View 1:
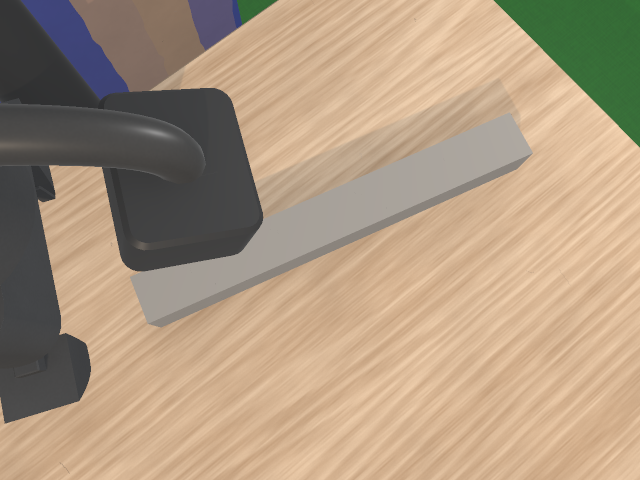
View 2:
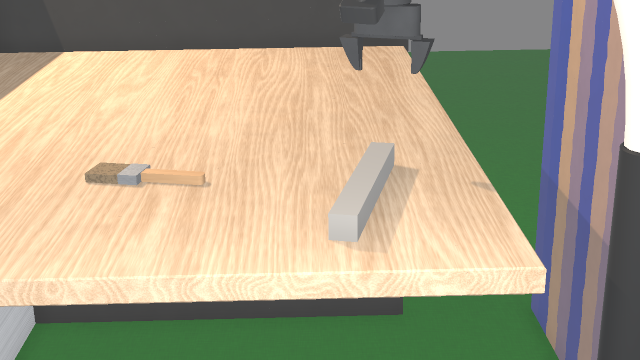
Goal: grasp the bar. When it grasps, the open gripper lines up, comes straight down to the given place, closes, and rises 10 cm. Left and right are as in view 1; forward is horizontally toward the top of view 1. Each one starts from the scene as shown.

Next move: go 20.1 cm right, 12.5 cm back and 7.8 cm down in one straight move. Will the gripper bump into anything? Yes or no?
No

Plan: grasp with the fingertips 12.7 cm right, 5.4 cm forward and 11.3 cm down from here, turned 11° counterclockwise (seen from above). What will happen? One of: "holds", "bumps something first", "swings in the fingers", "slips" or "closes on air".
holds

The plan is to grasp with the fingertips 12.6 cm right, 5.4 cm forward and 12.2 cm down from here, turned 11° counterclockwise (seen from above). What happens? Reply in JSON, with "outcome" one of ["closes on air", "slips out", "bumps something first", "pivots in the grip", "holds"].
{"outcome": "holds"}

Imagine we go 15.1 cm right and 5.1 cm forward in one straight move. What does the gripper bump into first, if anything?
Nothing

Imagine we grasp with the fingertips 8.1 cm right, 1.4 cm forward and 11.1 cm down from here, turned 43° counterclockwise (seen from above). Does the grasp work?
No.

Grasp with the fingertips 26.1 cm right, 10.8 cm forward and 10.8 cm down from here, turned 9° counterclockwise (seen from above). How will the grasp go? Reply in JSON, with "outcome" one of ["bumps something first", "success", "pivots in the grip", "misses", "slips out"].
{"outcome": "misses"}

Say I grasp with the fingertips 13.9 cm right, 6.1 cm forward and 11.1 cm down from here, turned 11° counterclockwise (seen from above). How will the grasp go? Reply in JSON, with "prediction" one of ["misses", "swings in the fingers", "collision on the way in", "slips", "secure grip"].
{"prediction": "secure grip"}

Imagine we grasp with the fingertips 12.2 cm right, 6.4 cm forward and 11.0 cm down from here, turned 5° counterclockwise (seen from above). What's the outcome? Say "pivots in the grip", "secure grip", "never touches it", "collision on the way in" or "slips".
secure grip

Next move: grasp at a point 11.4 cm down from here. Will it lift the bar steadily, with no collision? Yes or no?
No

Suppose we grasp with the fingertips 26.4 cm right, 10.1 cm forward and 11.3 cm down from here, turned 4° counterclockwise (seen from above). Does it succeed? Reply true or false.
false

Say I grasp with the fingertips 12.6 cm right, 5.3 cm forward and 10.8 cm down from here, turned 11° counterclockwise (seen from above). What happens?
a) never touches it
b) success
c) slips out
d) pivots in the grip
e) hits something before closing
b

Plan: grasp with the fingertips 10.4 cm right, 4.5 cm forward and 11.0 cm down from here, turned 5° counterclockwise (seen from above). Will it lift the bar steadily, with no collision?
Yes.
